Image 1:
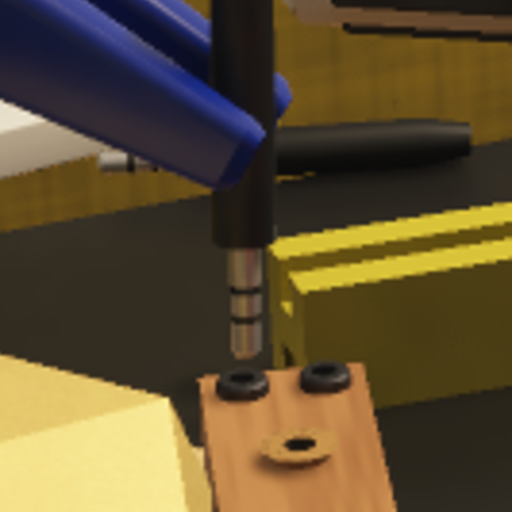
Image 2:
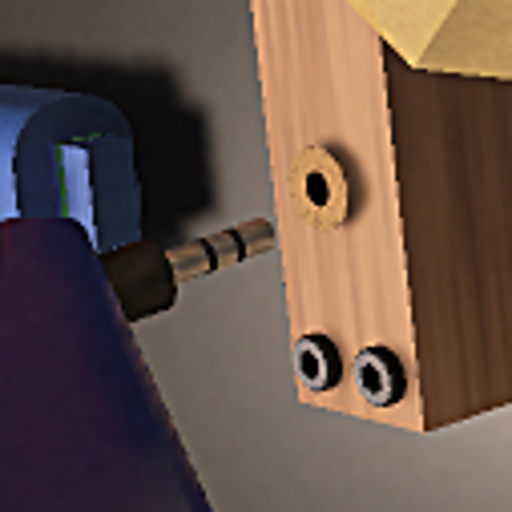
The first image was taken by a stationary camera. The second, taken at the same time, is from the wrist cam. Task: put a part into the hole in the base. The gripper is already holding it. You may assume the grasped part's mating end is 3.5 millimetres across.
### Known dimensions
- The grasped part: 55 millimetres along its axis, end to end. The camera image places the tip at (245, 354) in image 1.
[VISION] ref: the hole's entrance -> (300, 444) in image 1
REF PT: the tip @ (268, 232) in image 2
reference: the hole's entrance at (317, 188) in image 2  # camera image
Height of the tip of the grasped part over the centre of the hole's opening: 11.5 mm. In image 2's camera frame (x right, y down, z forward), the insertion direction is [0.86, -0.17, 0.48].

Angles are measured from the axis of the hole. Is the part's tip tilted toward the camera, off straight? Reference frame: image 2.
Yes.

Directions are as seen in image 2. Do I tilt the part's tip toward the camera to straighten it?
No.

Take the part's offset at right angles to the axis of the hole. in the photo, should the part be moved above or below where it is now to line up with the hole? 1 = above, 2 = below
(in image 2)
1

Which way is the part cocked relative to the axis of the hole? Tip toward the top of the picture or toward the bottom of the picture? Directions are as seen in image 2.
up

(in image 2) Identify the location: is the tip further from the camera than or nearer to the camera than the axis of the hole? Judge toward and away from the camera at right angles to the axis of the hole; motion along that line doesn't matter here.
nearer
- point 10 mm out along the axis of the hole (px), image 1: (295, 367)
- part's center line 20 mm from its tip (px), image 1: (243, 191)
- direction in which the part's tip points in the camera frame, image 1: [-0.02, 0.97, 0.23]
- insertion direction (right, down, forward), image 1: [0.01, 0.94, 0.33]
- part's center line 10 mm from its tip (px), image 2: (187, 261)
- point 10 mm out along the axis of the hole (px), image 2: (243, 207)
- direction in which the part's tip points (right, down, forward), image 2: [0.87, -0.26, 0.42]
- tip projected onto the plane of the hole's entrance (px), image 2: (355, 209)
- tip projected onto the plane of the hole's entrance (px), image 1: (251, 442)

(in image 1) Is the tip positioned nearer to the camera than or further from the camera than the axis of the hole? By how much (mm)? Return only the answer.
1.5 mm further

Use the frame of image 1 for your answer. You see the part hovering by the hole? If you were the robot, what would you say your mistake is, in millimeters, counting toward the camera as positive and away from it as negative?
-1.5 mm
